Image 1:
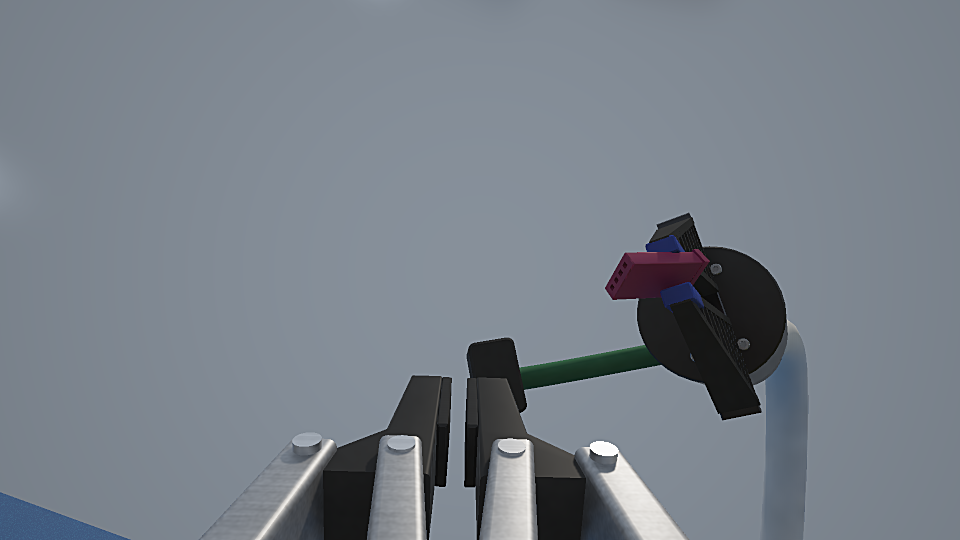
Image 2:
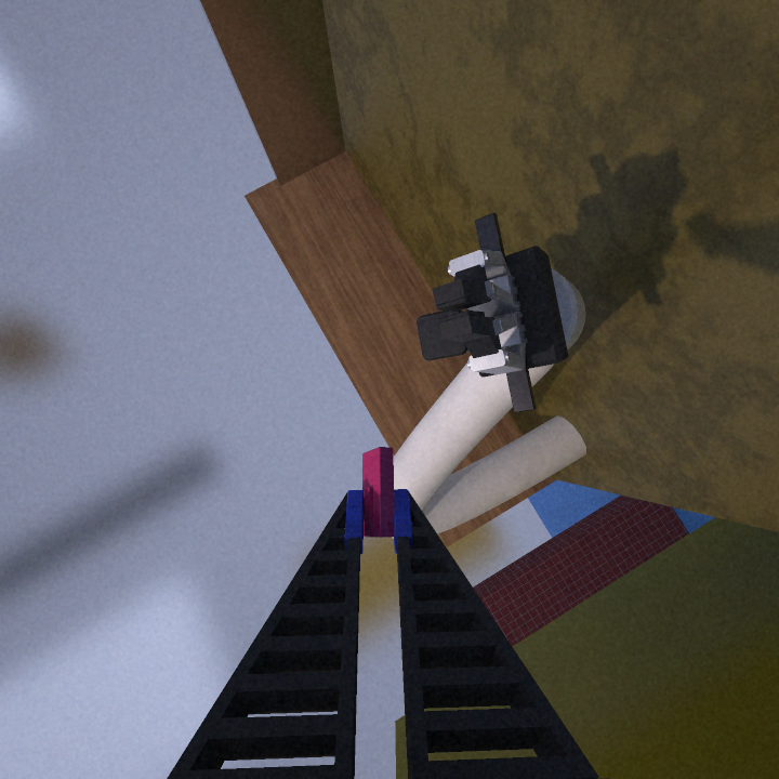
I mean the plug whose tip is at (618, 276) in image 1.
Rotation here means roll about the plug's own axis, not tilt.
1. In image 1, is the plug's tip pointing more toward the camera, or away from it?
Toward
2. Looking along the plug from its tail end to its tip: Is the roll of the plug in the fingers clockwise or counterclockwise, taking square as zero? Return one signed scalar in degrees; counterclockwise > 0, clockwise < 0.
-25
